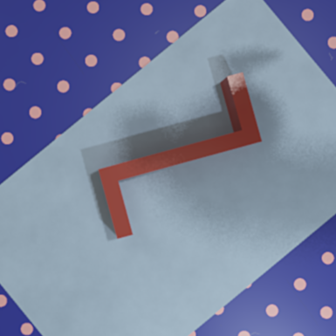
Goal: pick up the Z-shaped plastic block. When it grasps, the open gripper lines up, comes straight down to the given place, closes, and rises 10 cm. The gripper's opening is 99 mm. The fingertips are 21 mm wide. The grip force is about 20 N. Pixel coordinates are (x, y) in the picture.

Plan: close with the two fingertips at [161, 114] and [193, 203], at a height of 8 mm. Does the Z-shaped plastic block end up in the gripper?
Yes
